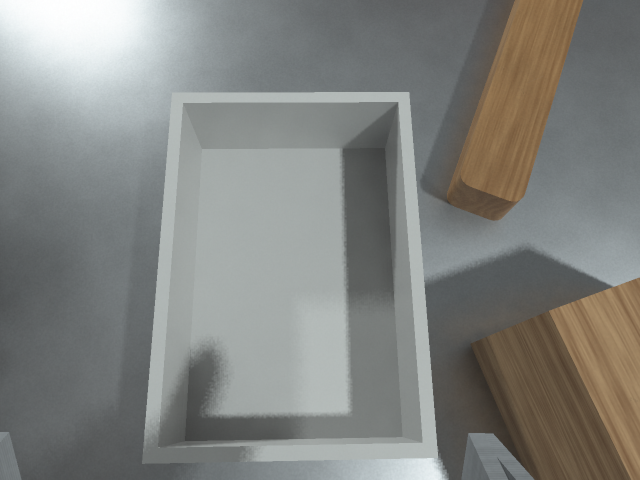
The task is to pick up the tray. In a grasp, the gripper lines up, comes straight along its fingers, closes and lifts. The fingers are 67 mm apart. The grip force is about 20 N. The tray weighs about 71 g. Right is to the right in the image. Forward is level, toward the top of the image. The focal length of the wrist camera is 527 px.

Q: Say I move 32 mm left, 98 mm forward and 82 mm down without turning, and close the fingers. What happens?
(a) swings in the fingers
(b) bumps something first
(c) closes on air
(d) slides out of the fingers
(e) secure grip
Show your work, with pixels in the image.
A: Open fingertips: (97, 138) and (286, 140)
Their height above the table: 25 mm
Way in: clear.
The fingers overlap it by 18 mm from their tips.
Width at the pads: 3 mm
Once gripped, the pads press on it head-on.
Weight: about 71 g
Center of mass: (293, 274)
The pads can hold that.
Answer: e

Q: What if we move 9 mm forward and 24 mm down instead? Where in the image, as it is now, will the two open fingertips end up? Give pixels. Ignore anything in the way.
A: (88, 396) and (427, 397)
